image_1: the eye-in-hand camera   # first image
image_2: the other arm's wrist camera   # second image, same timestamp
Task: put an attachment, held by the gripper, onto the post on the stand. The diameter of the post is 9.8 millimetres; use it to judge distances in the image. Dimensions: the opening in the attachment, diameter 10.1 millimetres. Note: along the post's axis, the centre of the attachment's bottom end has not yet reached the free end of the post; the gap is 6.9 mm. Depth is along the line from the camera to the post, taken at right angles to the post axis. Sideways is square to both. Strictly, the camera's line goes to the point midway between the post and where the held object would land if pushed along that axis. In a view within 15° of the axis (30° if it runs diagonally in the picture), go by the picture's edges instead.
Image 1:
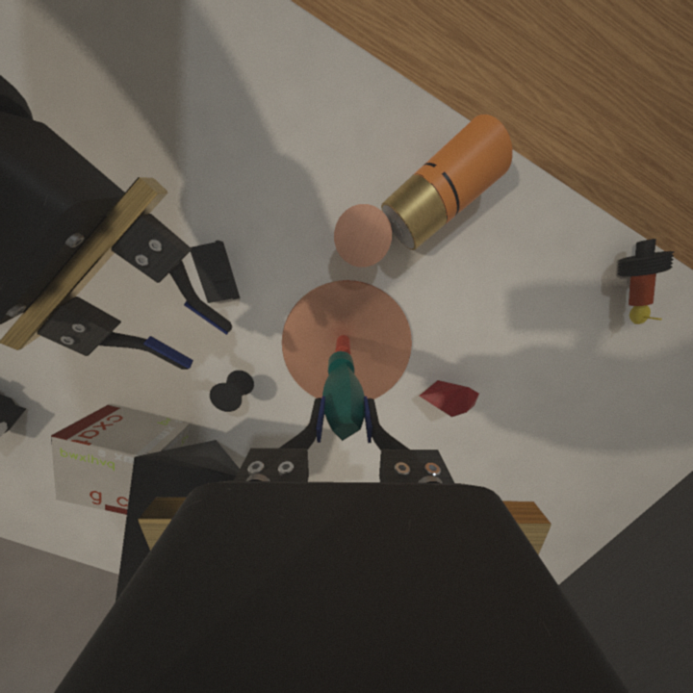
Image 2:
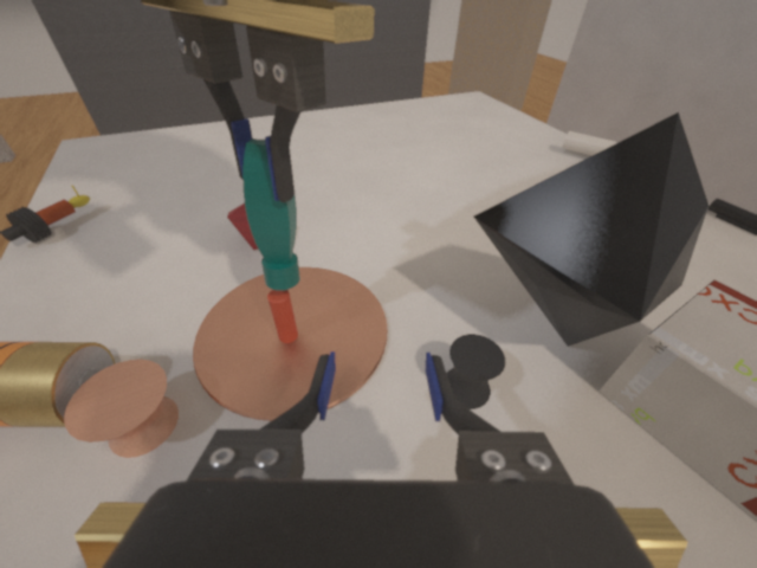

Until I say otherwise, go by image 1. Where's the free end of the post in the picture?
(342, 353)

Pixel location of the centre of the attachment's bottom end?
(340, 362)

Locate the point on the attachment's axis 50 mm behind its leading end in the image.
(345, 416)

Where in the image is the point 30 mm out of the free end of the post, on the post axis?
(342, 372)

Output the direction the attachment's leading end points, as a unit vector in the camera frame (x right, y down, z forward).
[-0.05, -0.39, 0.92]

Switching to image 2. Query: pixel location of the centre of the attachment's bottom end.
(282, 280)

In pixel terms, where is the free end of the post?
(278, 294)

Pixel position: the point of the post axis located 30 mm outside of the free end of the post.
(264, 239)

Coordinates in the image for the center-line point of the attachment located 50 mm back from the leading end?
(265, 166)

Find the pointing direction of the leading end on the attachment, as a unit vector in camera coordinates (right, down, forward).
[-0.04, 0.80, 0.60]

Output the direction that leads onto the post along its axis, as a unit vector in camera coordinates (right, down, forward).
[-0.02, 0.72, 0.69]

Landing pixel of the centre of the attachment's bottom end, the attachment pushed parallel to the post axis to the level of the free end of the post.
(285, 291)

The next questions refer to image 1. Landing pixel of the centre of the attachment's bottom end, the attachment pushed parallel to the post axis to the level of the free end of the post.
(340, 358)

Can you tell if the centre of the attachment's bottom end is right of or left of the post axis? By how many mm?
left, 1.1 mm

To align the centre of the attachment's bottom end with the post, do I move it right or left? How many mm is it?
right, 1.1 mm

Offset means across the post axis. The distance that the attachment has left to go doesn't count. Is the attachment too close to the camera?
No.

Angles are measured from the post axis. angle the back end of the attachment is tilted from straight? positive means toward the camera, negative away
-6°

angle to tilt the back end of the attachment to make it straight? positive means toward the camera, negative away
+6°

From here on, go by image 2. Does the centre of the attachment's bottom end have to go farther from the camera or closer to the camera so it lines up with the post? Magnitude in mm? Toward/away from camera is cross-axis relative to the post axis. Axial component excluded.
closer, 0.5 mm
